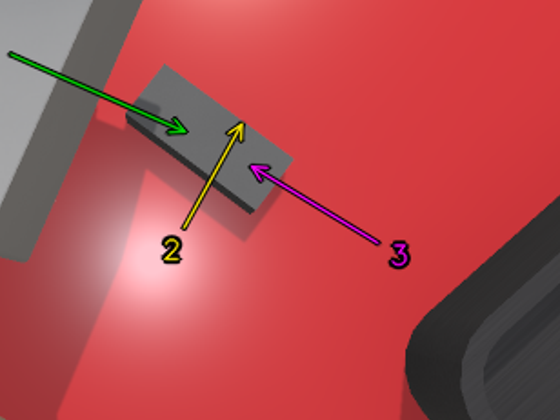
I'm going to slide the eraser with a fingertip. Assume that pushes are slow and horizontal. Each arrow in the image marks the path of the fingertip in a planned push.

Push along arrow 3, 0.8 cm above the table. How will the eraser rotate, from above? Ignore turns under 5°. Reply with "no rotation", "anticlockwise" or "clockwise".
no rotation
